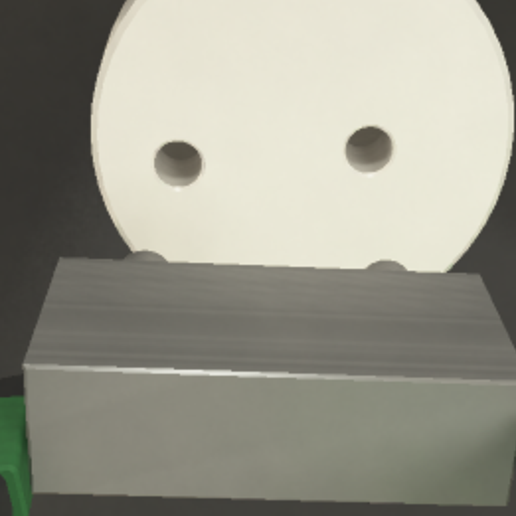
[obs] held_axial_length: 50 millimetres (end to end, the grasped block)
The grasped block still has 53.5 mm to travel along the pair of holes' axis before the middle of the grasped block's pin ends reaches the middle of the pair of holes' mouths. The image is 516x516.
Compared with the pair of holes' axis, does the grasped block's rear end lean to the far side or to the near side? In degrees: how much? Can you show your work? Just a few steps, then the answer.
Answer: If it were straight, the grasped block would be seen about 26° from end-on
It's seen about 22° from end-on
Its rear end leans 26 - 22 = 4° to the near side, so its leading end points to the far side
Answer: 4 deg to the near side
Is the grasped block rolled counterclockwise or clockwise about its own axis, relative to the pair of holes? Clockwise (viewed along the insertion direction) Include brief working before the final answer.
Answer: Across its leading end, its midline runs from [118, 274] to [410, 285]
Matched to the pair of holes, that would run from [119, 290] to [411, 269]
So it's rolled about 7° clockwise
Answer: Clockwise
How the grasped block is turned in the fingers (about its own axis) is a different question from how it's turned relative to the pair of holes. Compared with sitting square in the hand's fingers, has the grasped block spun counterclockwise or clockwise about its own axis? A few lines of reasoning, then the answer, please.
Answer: Across its leading end, its midline runs from [118, 274] to [410, 285]
Square in the fingers, that would run from [119, 290] to [411, 269]
So it's rolled about 7° clockwise
Answer: Clockwise
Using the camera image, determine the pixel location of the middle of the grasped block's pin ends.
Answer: [265, 280]
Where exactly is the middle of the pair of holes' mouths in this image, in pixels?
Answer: [273, 158]
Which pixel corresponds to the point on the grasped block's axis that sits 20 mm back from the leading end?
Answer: [269, 334]
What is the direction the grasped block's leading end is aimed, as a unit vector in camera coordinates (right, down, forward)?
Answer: [-0.03, -0.50, 0.86]
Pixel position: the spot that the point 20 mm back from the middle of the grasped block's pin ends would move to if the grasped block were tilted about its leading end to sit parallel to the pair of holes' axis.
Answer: [270, 342]
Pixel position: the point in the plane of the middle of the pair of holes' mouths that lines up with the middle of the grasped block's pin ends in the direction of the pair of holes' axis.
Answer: [256, 157]
